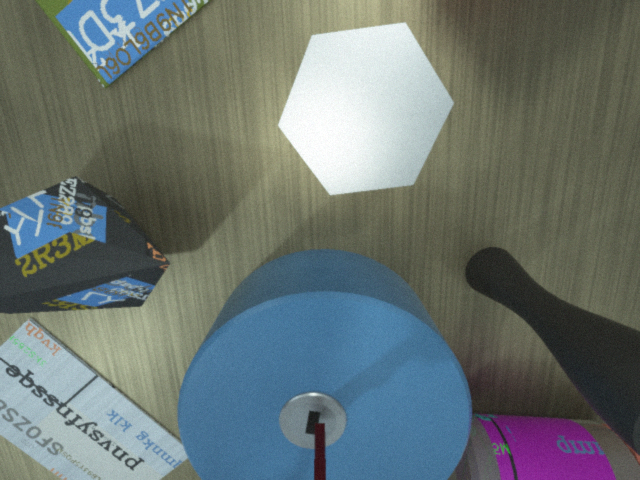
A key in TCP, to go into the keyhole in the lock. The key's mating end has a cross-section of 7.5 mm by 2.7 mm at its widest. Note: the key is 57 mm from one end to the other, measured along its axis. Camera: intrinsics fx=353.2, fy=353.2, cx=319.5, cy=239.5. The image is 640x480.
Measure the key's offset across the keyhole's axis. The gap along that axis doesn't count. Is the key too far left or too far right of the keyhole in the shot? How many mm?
Right, 2.0 mm
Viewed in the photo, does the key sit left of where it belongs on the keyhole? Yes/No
No
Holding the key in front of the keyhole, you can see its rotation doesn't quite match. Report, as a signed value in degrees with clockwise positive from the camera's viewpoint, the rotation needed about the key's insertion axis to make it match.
+9 degrees
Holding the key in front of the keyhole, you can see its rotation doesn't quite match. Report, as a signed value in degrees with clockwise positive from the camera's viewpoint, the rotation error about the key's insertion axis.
-9 degrees
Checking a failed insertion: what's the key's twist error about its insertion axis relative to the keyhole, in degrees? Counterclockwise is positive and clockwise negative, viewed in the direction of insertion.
9°
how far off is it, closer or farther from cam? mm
closer, 0.9 mm
